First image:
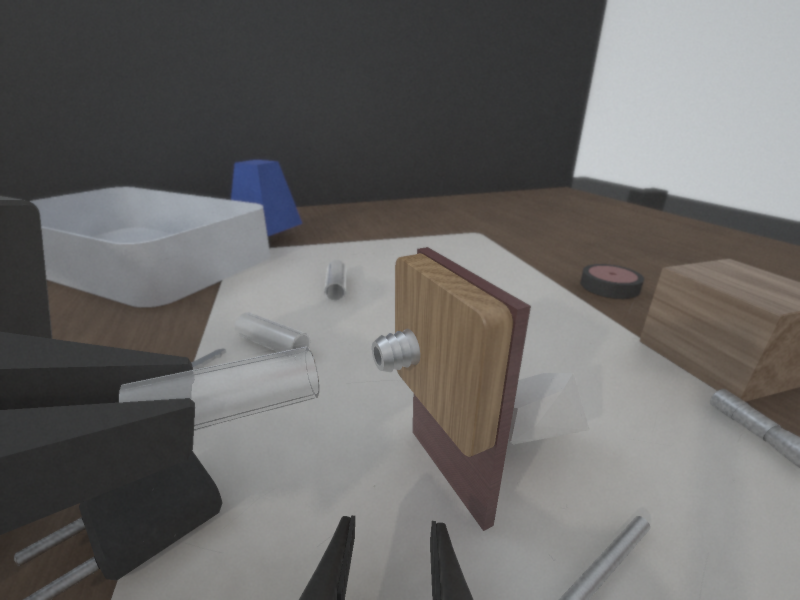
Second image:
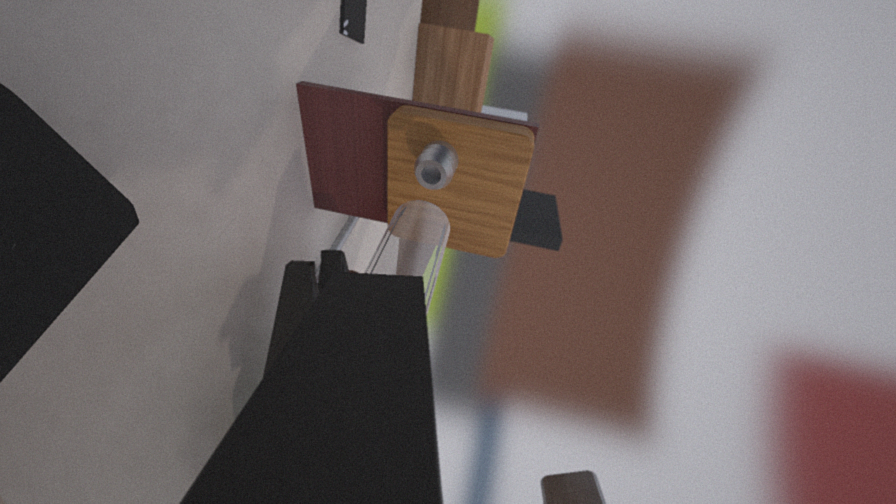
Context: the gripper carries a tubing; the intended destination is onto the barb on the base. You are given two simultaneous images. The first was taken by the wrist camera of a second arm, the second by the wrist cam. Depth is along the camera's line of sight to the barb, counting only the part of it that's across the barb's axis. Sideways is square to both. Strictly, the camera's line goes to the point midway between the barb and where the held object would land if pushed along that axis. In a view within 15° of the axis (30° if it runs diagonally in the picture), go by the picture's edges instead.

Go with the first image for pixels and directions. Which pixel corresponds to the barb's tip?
[377, 356]

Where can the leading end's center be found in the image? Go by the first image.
[312, 372]

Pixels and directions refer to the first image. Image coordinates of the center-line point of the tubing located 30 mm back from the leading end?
[208, 396]

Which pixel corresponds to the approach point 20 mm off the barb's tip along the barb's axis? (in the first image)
[322, 371]

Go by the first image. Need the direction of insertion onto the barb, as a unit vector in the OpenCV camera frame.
[0.89, -0.20, 0.41]

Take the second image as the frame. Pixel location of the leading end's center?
[421, 225]

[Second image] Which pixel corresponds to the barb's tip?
[431, 175]

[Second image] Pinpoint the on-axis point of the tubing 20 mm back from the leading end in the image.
[404, 269]

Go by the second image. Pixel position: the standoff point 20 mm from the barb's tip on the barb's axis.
[414, 204]

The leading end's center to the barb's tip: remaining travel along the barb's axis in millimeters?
24.4 mm

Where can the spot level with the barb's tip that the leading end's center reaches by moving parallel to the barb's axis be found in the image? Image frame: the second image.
[440, 186]

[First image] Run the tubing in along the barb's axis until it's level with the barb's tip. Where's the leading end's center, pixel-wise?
[381, 353]

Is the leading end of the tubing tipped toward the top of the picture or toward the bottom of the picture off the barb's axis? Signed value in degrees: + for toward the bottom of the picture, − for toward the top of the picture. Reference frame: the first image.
2

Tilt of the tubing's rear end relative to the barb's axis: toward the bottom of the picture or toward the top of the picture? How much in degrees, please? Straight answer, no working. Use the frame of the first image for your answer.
up, 2 degrees

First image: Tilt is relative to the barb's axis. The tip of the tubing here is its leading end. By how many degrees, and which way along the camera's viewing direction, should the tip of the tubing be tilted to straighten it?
2° toward the camera

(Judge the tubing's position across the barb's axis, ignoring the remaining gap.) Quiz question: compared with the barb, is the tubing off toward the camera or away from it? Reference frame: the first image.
Toward it

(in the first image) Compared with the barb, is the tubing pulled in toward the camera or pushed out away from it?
Pulled in
